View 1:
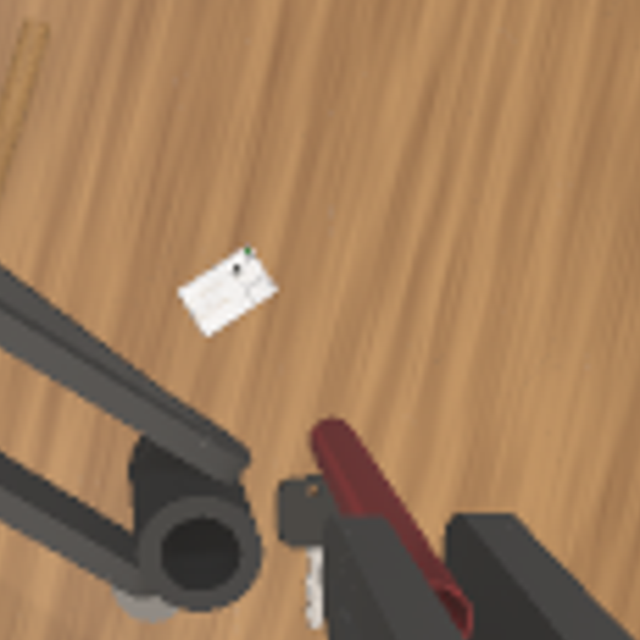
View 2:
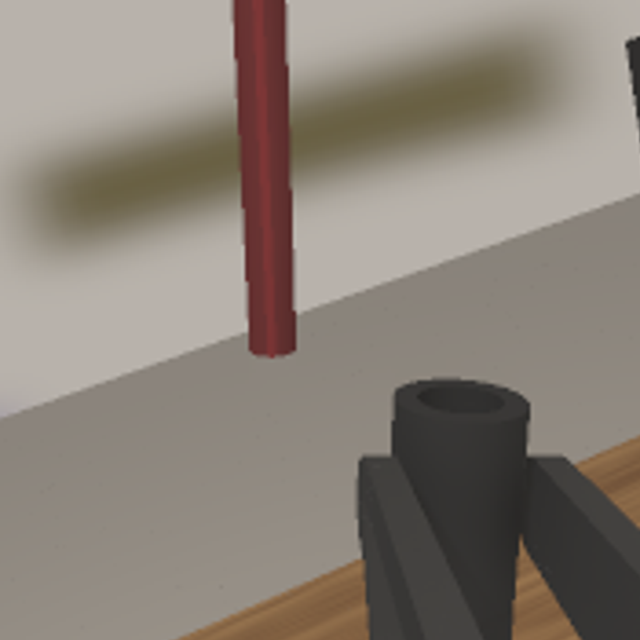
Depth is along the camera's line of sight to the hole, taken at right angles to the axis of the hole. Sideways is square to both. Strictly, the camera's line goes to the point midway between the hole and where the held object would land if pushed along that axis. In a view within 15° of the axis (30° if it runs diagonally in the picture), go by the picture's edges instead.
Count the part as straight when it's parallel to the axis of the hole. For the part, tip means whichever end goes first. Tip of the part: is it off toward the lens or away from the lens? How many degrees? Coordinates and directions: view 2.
Away from the lens, 6°
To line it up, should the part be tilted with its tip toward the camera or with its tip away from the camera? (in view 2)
Tilt it 6° with its tip toward the camera.
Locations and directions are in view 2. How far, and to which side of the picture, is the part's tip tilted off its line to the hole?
2° to the right
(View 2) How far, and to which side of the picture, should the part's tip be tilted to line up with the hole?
2° to the left
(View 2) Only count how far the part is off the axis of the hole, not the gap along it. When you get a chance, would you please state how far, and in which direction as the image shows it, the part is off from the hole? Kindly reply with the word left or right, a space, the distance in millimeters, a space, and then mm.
left 28 mm
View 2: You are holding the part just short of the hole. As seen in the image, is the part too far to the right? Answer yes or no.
No
